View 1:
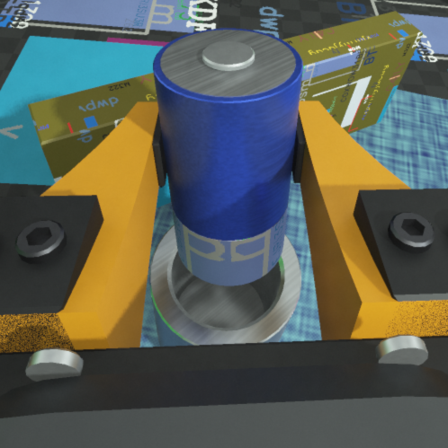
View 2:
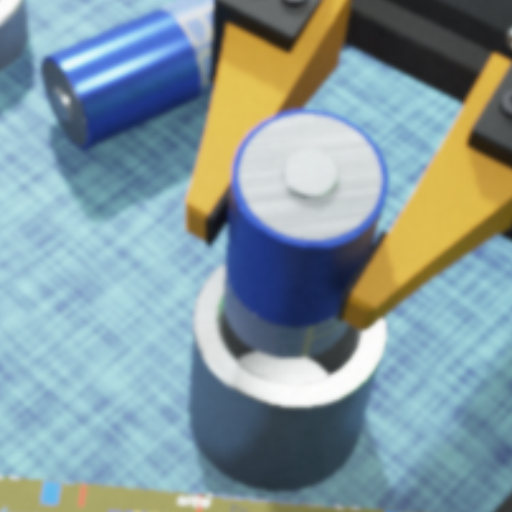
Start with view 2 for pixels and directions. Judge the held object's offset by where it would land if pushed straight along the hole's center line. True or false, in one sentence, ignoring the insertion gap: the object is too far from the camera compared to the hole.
False, it is not too far from the camera.
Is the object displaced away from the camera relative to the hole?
No
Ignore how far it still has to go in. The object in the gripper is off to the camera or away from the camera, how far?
To the camera, 2.4 mm.
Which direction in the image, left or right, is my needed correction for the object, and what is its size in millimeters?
Right, 1.1 mm
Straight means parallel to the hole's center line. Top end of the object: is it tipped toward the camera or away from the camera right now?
toward
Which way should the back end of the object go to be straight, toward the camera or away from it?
Away from the camera, by 11°.
